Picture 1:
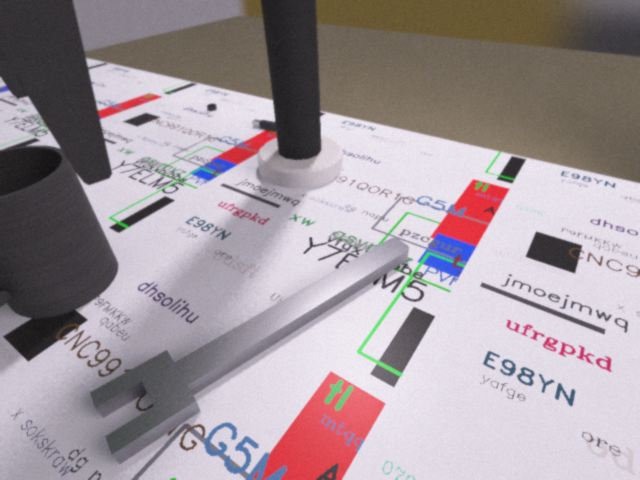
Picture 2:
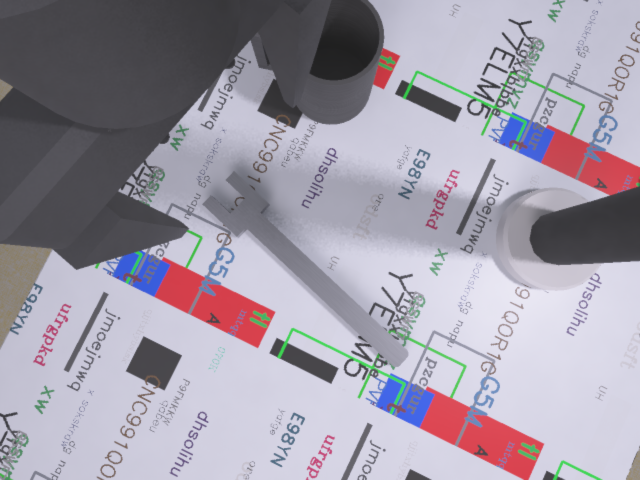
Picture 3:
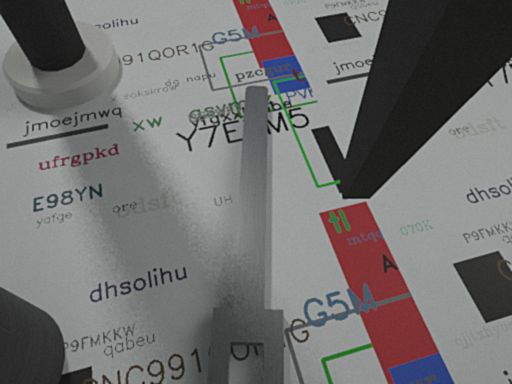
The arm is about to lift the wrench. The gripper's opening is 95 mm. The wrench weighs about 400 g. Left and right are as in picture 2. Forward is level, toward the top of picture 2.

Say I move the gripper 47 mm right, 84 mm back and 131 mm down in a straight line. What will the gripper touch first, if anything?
Nothing
